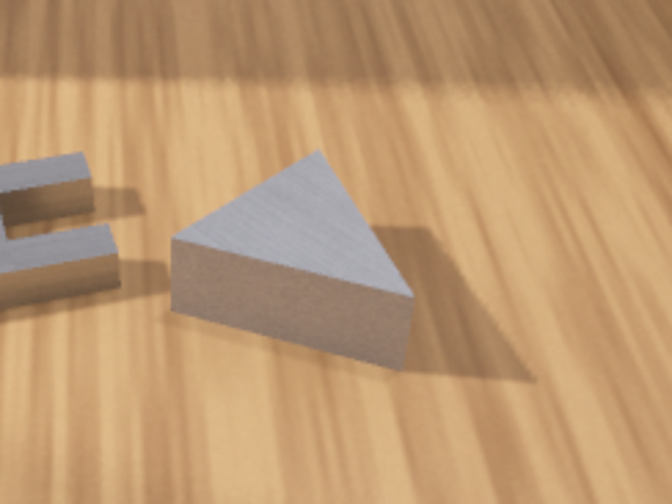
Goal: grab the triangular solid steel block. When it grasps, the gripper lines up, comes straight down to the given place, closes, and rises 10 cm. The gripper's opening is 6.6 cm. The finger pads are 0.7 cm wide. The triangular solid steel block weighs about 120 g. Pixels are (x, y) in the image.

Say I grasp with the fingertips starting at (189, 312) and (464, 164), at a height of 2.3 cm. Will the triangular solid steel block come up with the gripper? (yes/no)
no
